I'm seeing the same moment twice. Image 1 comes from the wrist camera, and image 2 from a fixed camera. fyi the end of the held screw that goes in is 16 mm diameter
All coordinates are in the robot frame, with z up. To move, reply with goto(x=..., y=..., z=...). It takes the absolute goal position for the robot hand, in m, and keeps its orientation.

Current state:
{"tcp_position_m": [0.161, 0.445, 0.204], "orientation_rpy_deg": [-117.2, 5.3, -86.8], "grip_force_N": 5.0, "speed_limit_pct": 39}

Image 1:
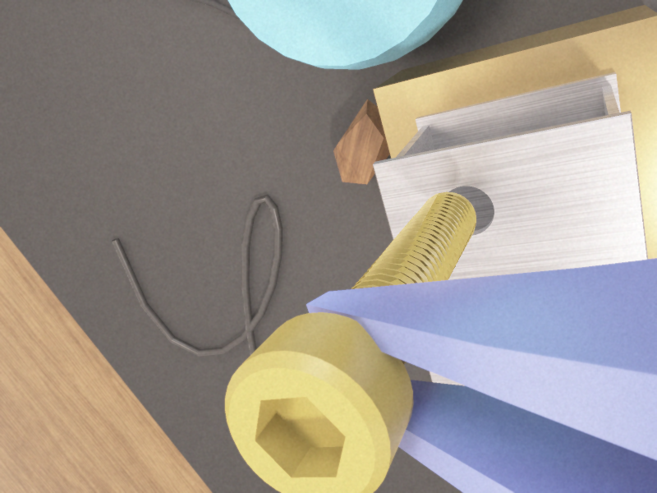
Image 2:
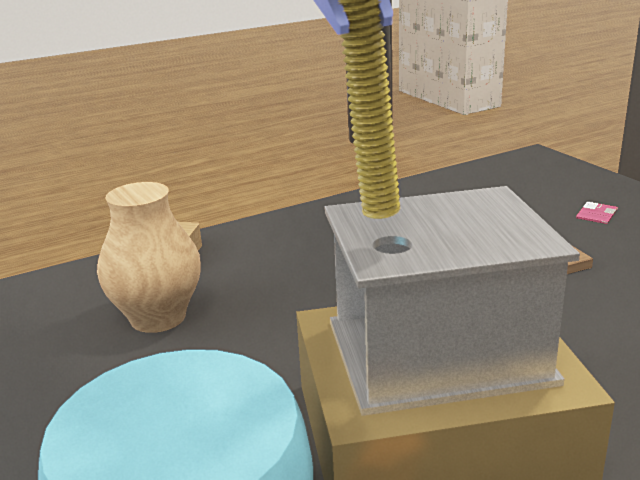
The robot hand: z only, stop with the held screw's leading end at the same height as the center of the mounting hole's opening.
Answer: goto(x=0.161, y=0.445, z=0.187)

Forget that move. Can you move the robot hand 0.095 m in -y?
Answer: goto(x=0.161, y=0.350, z=0.204)
